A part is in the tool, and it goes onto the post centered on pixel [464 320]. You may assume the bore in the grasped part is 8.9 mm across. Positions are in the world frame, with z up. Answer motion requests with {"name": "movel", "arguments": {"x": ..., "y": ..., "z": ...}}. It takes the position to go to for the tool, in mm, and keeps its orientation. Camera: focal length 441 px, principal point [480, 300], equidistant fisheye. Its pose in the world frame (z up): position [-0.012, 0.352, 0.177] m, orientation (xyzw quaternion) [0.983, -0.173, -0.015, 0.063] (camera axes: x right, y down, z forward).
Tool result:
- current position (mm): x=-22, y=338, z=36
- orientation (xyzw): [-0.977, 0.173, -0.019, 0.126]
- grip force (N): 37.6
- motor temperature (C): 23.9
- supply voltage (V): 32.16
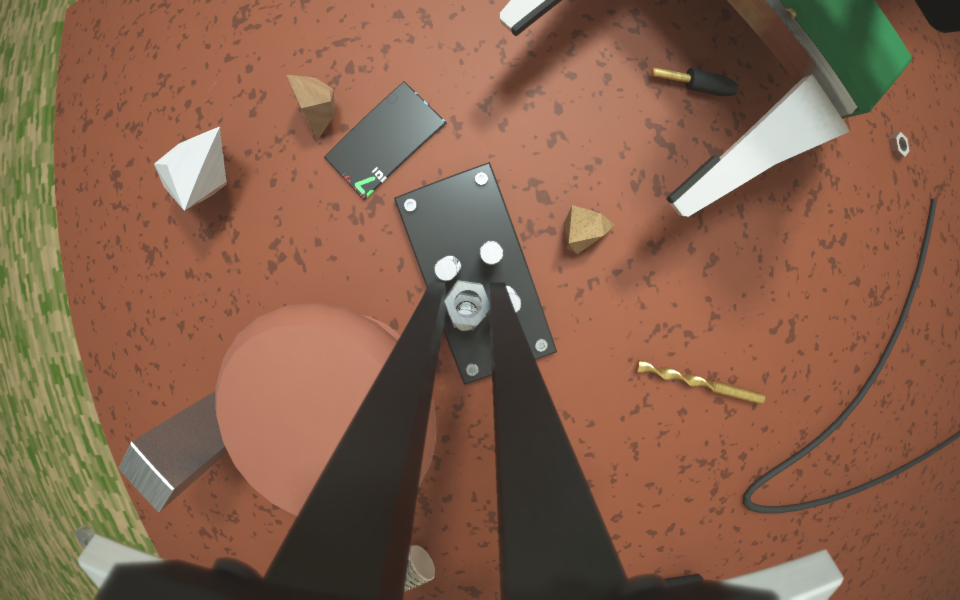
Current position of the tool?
x=-22, y=338, z=36
